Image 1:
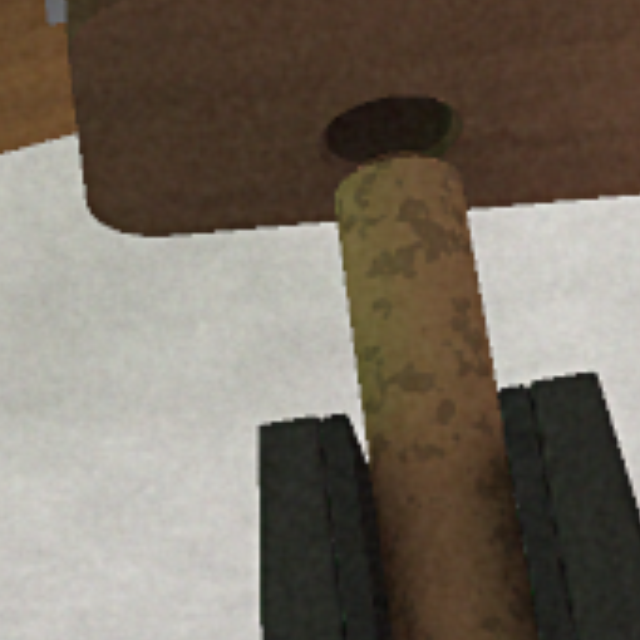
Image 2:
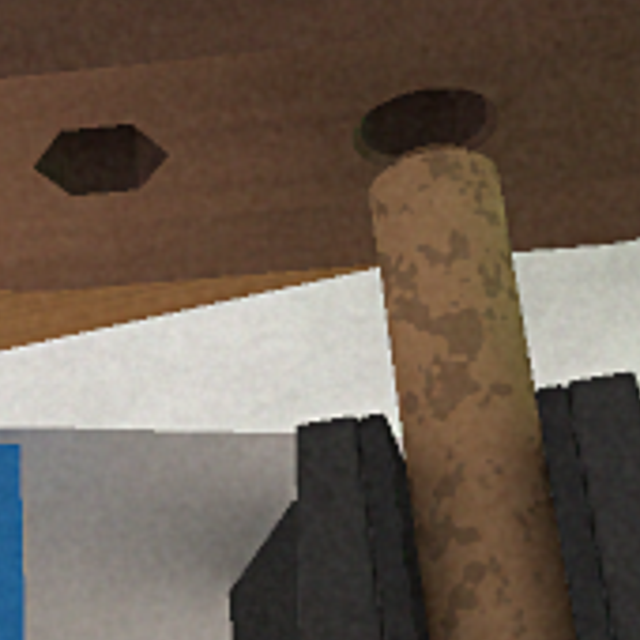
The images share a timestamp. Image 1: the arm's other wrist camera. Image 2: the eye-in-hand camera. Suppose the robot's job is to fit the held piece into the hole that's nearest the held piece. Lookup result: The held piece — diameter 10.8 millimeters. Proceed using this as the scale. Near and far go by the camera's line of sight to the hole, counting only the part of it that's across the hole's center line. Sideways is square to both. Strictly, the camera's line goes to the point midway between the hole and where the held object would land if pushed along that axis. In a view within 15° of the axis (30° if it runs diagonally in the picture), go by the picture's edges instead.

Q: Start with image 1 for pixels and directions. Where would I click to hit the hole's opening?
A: (389, 137)

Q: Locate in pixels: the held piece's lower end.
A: (394, 174)

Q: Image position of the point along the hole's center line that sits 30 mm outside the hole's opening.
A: (435, 442)

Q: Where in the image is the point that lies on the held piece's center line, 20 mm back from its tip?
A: (425, 376)

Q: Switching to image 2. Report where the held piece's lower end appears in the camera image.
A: (430, 167)

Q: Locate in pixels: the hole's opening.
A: (424, 130)

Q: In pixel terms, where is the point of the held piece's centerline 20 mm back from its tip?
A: (461, 370)

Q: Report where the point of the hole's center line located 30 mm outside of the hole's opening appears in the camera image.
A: (471, 437)

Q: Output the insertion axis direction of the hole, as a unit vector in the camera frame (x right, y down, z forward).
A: [0.00, -0.91, 0.42]

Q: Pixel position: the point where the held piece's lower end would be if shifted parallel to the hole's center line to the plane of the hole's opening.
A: (424, 130)

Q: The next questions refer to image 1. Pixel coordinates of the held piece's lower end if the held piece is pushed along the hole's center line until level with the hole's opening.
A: (388, 137)

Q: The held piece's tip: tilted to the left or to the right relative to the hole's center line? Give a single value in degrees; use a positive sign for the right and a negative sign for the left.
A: 0

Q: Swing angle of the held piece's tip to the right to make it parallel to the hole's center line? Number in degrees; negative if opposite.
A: 0

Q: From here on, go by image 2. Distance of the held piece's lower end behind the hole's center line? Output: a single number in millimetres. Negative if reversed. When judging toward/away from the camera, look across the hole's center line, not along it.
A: 0.0
